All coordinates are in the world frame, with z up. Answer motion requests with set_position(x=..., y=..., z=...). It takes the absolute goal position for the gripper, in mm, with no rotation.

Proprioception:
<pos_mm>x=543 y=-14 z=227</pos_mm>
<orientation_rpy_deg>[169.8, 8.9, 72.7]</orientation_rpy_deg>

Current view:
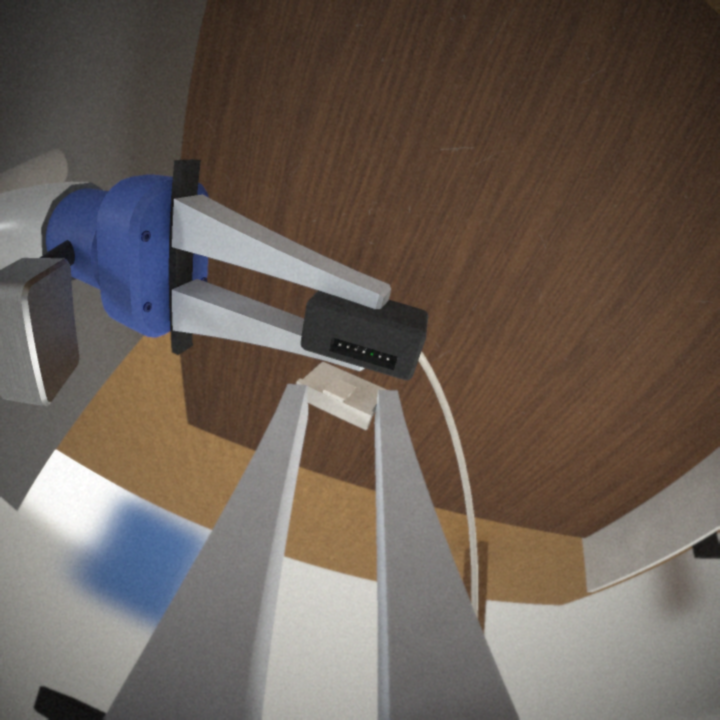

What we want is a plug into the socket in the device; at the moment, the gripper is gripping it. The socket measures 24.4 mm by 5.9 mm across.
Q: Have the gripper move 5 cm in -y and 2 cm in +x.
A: set_position(x=563, y=-64, z=227)
